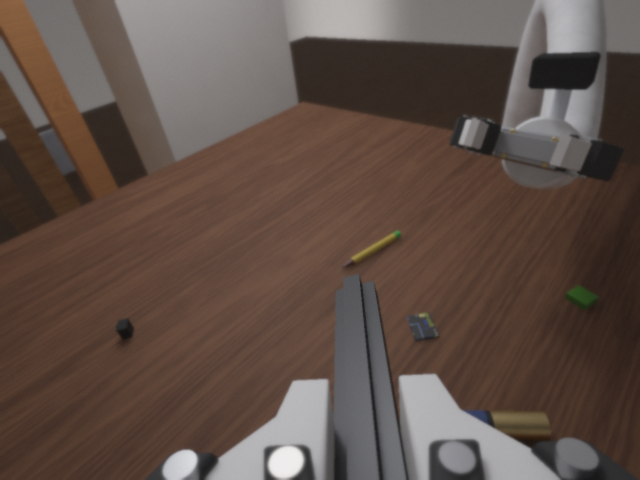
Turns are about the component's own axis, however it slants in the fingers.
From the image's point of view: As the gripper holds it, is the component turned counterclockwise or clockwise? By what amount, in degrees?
12° counterclockwise
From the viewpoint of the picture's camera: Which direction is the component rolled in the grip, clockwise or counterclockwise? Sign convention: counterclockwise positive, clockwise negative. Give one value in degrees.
12
